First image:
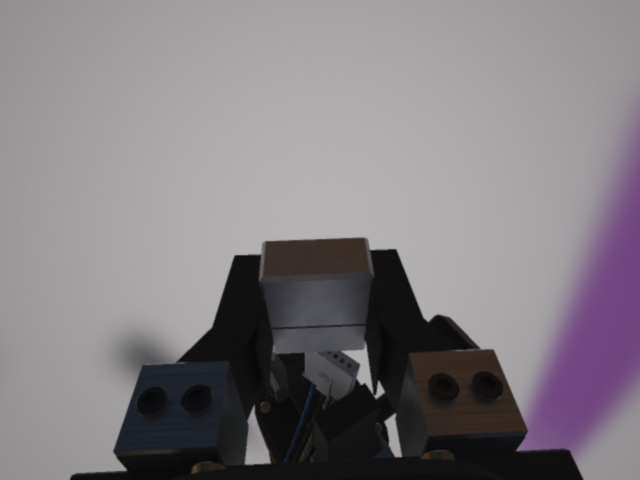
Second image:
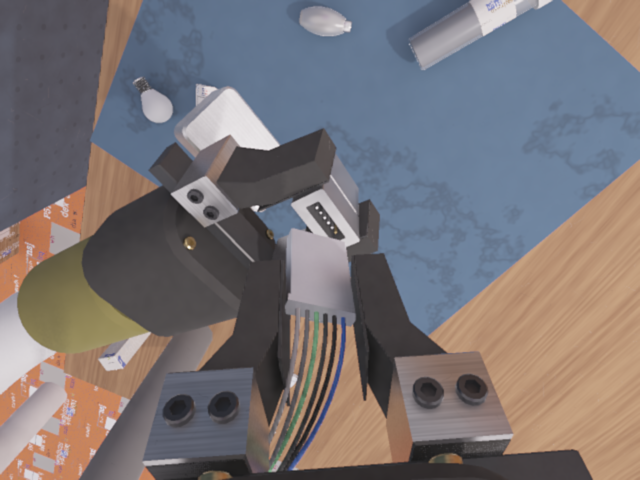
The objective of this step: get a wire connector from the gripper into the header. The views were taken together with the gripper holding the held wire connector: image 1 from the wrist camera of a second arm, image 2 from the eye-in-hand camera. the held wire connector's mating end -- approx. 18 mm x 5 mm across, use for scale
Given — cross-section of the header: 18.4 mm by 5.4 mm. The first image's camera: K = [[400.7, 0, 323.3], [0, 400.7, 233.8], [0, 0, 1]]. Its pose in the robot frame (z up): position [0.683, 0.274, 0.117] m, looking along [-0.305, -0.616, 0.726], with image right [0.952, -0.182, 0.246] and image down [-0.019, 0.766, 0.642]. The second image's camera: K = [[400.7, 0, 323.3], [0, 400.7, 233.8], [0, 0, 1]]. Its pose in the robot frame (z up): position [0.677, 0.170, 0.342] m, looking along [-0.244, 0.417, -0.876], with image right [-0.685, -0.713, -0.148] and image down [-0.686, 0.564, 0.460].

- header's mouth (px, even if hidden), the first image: [318, 331]
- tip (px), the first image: [332, 353]
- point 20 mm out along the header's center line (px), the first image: [320, 363]
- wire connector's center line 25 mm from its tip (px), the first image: [328, 380]
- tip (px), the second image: [316, 240]
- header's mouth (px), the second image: [326, 223]
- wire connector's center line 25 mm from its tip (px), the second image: [320, 300]
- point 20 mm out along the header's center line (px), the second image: [323, 264]
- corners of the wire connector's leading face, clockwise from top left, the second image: [291, 227], [345, 241], [339, 252], [286, 239]
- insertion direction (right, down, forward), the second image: [0.06, -0.65, 0.76]
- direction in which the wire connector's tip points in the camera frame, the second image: [-0.06, -0.63, 0.77]
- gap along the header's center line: 12.6 mm
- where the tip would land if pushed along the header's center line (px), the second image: [318, 215]
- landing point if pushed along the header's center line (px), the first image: [332, 332]

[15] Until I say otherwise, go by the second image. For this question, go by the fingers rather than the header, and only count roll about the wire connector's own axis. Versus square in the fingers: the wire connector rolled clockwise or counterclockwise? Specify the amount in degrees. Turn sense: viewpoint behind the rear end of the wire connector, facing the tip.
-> clockwise, 23 degrees

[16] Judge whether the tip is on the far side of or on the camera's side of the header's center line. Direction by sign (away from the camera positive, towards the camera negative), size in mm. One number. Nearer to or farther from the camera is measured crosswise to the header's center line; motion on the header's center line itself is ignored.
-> -2.9

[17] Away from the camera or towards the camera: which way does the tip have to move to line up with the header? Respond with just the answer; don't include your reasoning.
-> away

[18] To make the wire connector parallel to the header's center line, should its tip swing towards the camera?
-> yes

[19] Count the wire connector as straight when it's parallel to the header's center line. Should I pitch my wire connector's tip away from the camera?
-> No.

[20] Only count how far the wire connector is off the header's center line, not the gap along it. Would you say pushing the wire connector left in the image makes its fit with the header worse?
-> Yes

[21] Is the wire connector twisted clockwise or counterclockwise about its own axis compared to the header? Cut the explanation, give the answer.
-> counterclockwise

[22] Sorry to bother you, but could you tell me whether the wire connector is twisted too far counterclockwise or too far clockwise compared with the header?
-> Counterclockwise

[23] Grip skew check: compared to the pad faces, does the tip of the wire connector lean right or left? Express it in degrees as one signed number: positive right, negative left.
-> 0
